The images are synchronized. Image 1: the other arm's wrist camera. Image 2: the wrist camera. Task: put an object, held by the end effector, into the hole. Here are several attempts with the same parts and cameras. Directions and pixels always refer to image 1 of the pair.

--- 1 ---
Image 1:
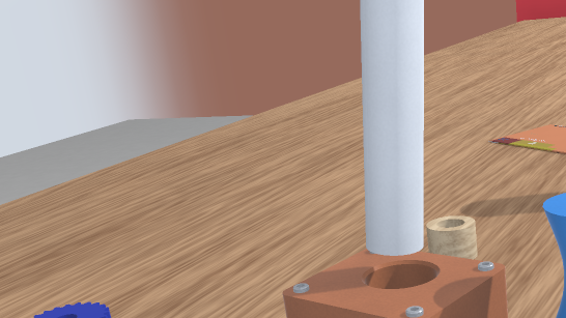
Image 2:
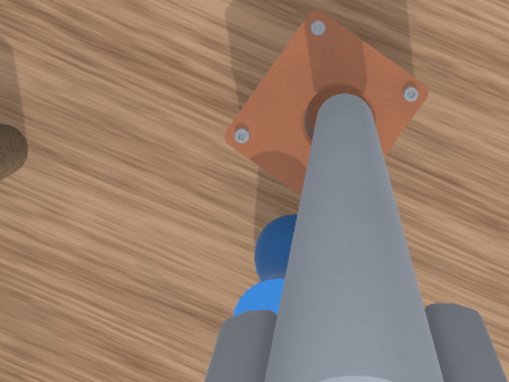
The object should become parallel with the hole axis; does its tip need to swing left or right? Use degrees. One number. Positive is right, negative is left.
5.5
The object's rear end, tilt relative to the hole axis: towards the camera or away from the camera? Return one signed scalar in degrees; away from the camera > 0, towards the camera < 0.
-0.7
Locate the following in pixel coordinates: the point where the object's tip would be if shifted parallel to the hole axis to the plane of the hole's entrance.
(397, 271)

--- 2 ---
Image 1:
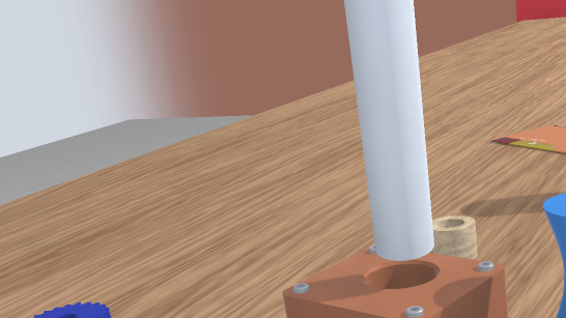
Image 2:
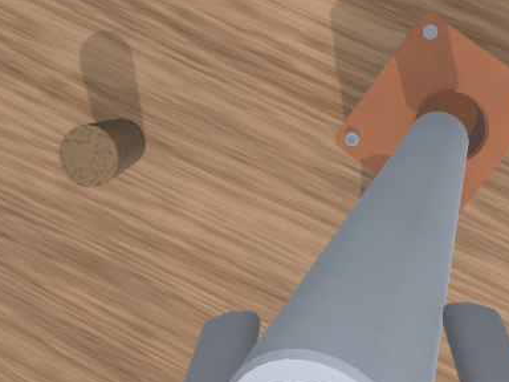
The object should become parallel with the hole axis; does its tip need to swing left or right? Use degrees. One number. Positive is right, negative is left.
0.0
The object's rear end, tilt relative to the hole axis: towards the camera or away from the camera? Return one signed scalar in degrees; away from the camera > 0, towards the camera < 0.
-8.3
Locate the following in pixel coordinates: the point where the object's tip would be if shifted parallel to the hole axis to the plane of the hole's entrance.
(408, 278)

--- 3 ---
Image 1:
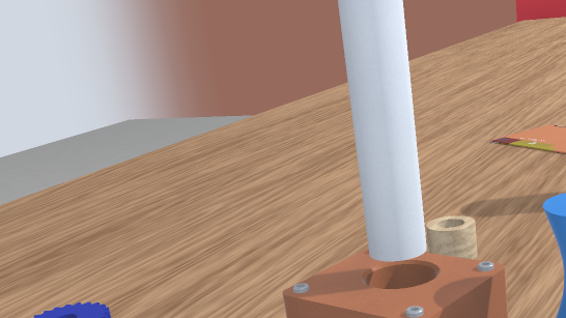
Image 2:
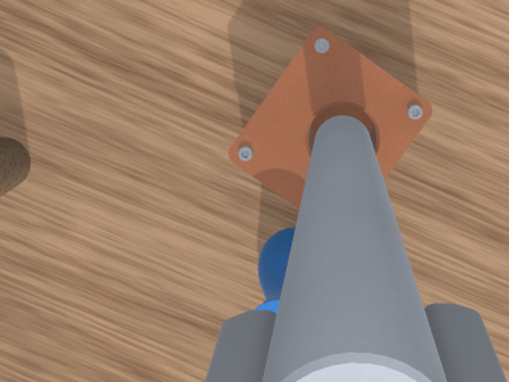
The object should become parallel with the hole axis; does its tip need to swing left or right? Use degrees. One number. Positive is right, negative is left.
0.0
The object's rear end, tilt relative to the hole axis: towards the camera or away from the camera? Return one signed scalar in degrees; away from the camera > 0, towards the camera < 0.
0.0
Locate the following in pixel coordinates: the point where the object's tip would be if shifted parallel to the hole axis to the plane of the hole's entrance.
(400, 273)

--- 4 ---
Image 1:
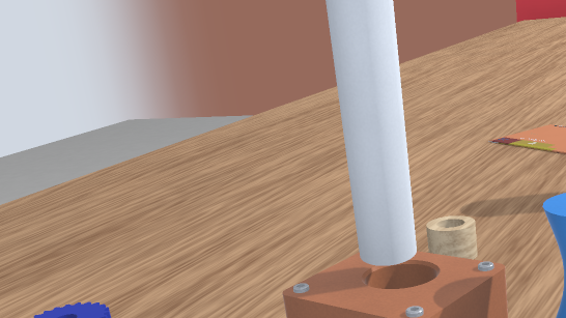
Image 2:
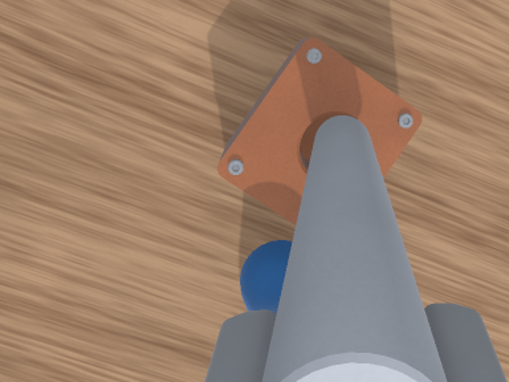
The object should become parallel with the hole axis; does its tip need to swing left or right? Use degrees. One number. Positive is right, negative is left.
0.1
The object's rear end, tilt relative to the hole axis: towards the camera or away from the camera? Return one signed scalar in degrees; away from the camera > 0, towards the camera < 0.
-7.7
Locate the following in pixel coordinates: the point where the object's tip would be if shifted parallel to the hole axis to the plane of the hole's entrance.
(390, 272)

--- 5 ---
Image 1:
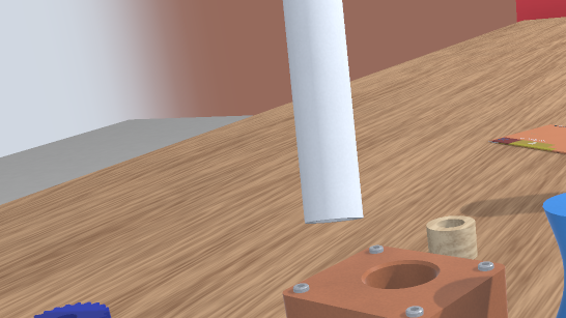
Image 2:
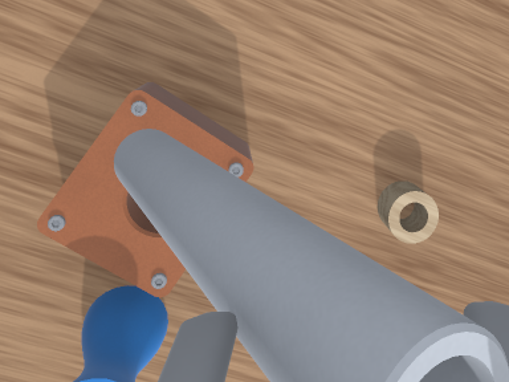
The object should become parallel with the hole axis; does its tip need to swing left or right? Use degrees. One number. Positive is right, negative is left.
1.5
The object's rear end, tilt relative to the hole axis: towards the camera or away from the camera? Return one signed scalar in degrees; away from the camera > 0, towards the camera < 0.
19.6
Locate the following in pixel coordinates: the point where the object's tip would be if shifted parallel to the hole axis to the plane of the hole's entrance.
(342, 281)

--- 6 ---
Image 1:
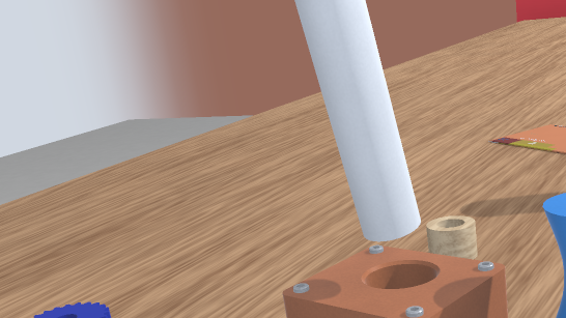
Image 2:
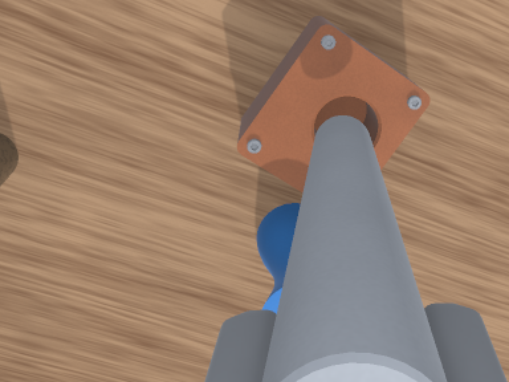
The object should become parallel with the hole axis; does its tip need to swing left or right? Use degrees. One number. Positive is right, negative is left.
-8.1
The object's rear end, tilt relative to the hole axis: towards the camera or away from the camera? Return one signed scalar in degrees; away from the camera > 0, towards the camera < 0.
-7.3
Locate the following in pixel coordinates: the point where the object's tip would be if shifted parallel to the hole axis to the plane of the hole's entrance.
(397, 278)
